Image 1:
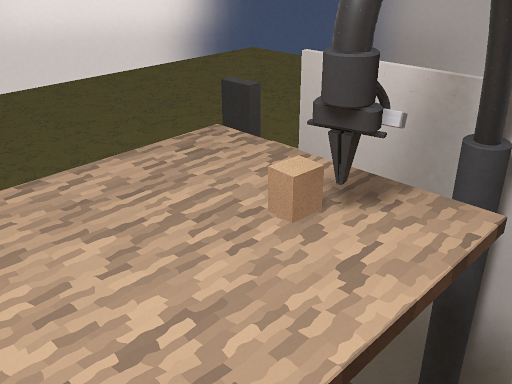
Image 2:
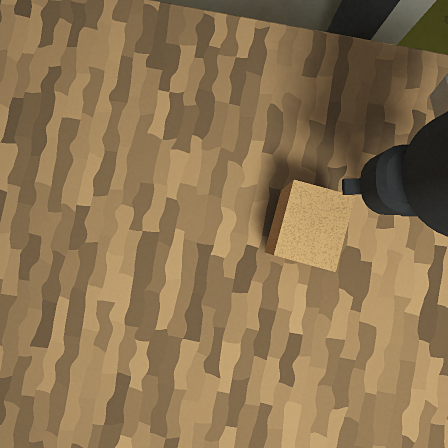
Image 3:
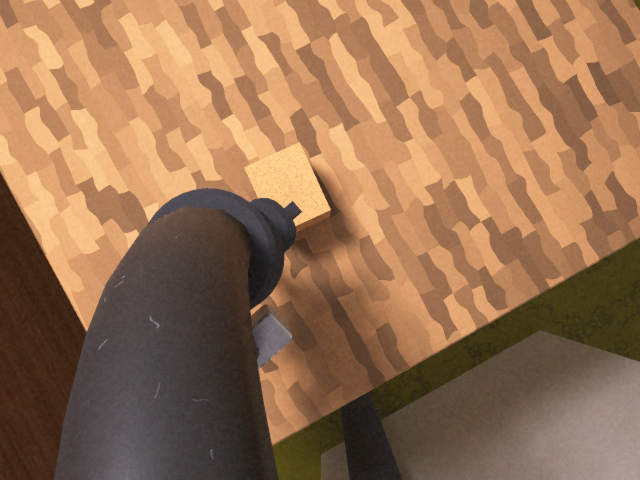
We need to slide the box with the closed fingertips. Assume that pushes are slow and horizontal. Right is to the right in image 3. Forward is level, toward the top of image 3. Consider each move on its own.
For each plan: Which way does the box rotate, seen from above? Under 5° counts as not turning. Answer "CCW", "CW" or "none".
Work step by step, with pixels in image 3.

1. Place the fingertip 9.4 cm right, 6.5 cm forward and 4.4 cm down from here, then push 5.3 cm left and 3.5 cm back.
Center of mass: (289, 194)
Path: (354, 191) to (301, 227)
Looking along the push, its line passes 3.0 cm left of the center of mass.
Pushing on the left turns it clockwise.
Answer: CW

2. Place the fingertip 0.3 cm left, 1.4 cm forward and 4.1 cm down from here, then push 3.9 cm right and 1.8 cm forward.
Center of mass: (289, 194)
Path: (255, 243) to (295, 224)
Looking along the push, its line passes 2.6 cm right of the center of mass.
Pushing on the right turns it counterclockwise.
Answer: CCW

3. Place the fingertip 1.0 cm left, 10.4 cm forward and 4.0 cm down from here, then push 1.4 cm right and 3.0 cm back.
Center of mass: (289, 194)
Path: (248, 151) to (262, 181)
Looking along the push, its line passes 1.9 cm right of the center of mass.
Pushing on the right turns it counterclockwise.
Answer: CCW

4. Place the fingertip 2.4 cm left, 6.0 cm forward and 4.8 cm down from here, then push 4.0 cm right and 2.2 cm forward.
Center of mass: (289, 194)
Path: (235, 197) to (276, 175)
Looking along the push, its line passes 2.7 cm left of the center of mass.
Pushing on the left turns it clockwise.
Answer: CW

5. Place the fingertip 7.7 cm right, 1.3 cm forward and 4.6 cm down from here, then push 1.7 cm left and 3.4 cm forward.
Center of mass: (289, 194)
Path: (337, 245) to (320, 210)
Looking along the push, its line passes 2.0 cm right of the center of mass.
Pushing on the right turns it counterclockwise.
Answer: CCW

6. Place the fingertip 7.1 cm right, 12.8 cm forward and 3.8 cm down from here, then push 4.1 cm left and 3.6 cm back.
Center of mass: (289, 194)
Path: (331, 126) to (289, 163)
Looking along the push, its line passes 2.6 cm right of the center of mass.
Pushing on the right turns it counterclockwise.
Answer: CCW
